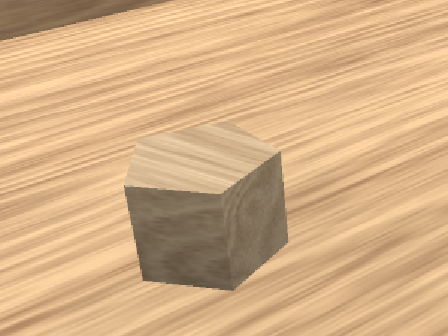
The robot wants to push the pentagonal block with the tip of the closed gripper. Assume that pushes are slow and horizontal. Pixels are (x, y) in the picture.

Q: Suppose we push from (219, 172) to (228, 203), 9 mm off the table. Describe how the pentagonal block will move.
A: It slides, and turns clockwise by about 10° (seen from above).
